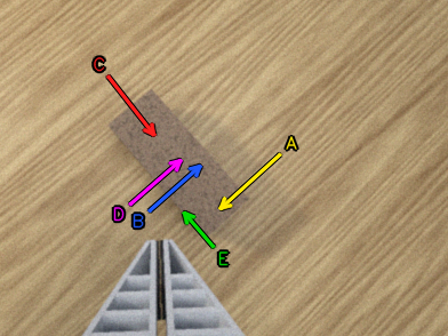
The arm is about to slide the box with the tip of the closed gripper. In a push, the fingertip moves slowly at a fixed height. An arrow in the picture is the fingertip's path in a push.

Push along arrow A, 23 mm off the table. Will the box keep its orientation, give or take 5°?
No
